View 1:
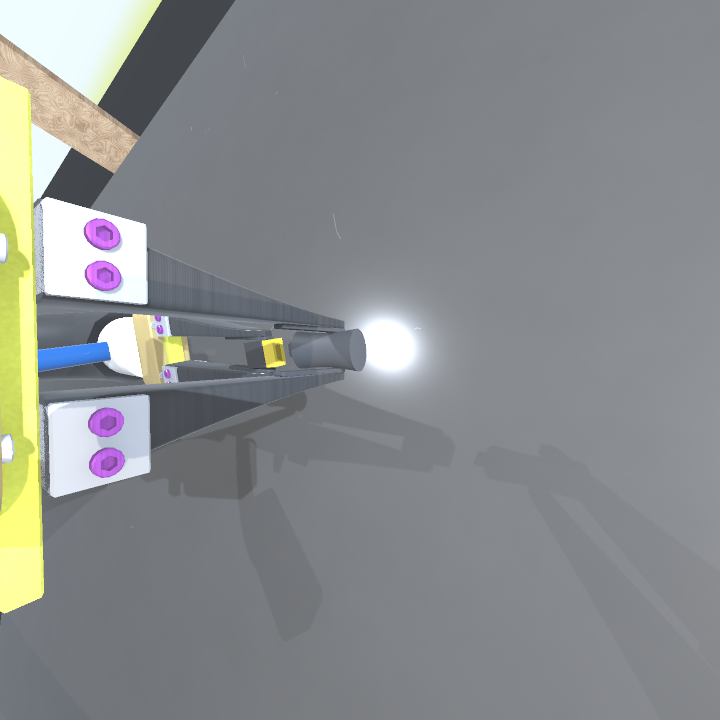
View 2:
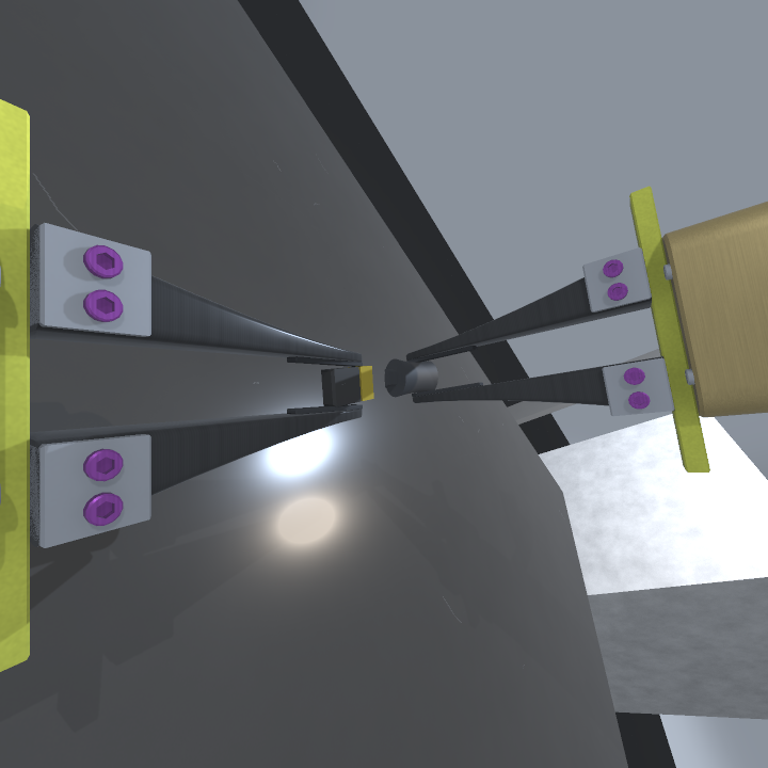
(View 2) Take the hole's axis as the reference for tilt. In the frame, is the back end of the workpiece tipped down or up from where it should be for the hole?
down
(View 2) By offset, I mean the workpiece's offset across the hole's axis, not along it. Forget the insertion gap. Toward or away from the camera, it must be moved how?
Away from the camera
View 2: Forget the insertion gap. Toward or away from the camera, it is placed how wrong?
Too much toward the camera
